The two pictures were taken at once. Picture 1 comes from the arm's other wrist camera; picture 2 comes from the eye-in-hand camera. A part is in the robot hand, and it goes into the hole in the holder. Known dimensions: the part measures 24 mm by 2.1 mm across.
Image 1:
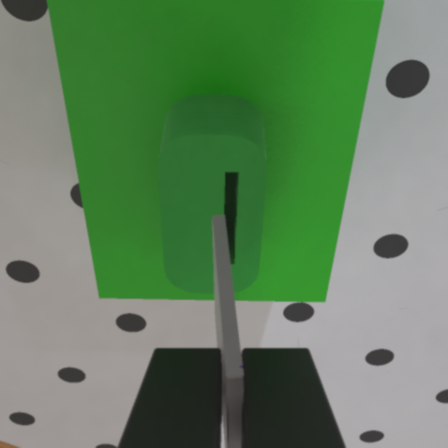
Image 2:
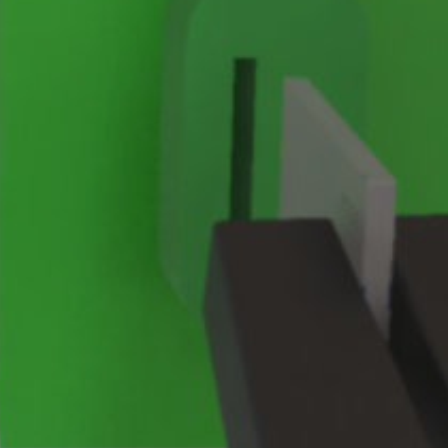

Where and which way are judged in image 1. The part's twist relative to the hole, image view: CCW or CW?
CCW
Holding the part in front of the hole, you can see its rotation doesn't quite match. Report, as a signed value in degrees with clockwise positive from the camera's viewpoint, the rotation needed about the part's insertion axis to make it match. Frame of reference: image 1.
+2 degrees
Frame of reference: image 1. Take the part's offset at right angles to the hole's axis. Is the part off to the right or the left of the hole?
It's off to the left.
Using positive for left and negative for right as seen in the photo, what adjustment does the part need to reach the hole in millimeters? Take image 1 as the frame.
-2 mm
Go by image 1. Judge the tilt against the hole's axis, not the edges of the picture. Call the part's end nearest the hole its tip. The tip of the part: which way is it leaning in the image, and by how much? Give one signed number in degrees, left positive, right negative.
5°
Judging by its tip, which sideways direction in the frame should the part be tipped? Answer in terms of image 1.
Right
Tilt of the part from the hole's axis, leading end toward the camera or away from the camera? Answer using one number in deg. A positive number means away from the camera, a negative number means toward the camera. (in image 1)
5
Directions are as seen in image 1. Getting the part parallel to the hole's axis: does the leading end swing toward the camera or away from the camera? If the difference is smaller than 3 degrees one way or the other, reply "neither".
toward
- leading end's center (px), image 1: [219, 268]
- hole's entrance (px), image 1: [230, 221]
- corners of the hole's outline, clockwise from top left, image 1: [225, 171], [238, 172], [234, 264], [222, 264]
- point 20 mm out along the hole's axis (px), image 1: [229, 303]
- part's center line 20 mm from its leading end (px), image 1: [228, 360]
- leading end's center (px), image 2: [290, 192]
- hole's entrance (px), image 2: [241, 166]
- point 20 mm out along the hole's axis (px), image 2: [294, 214]
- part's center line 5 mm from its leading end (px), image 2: [301, 209]
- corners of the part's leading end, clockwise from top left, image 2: [283, 77], [305, 77], [297, 302], [276, 302]
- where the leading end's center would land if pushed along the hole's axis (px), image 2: [259, 165]
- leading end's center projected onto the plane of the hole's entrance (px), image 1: [220, 221]
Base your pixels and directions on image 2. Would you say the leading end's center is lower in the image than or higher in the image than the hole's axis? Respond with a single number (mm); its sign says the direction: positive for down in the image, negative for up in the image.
0
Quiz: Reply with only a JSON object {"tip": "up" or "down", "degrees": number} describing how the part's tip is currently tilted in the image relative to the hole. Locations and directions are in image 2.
{"tip": "up", "degrees": 5}
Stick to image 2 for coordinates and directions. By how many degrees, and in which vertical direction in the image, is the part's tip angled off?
5° up
